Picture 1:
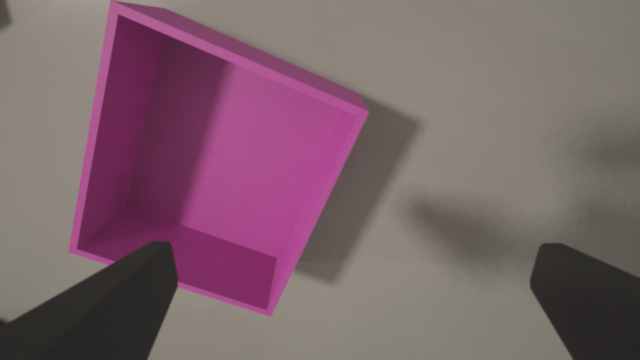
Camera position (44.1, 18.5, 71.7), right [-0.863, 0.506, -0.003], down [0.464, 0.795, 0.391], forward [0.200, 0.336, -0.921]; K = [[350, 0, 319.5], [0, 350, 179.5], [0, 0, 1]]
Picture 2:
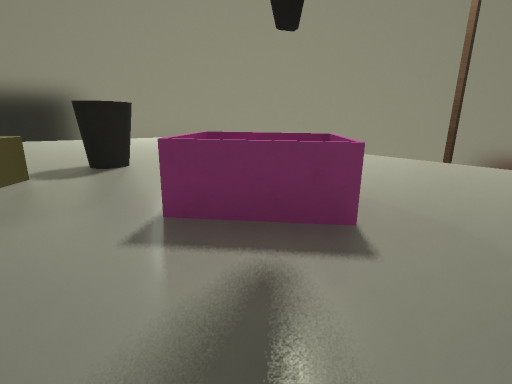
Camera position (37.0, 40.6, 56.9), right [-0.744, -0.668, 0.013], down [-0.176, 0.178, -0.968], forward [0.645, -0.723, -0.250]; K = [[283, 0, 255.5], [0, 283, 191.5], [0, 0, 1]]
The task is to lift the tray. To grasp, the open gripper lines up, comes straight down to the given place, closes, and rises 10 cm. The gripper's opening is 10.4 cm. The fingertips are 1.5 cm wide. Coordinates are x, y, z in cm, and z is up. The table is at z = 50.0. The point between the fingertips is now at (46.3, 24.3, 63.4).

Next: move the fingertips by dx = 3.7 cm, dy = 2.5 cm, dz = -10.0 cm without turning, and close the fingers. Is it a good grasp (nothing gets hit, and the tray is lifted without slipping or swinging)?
Yes.
